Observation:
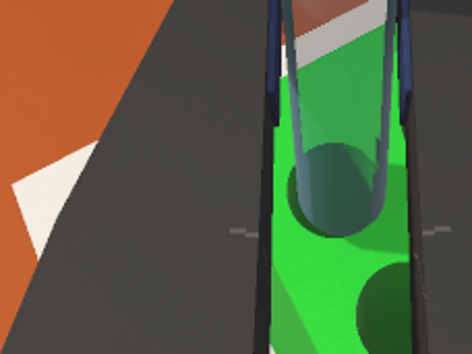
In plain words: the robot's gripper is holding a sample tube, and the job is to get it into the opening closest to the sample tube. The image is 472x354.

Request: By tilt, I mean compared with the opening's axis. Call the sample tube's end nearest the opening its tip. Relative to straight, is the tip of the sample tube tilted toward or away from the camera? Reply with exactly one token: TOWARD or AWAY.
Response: AWAY
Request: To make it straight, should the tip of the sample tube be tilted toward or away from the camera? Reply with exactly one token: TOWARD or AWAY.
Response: TOWARD
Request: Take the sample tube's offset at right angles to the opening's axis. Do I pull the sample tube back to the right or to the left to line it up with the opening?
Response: left
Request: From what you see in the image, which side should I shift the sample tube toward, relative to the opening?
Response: The left
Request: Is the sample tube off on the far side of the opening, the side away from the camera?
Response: No
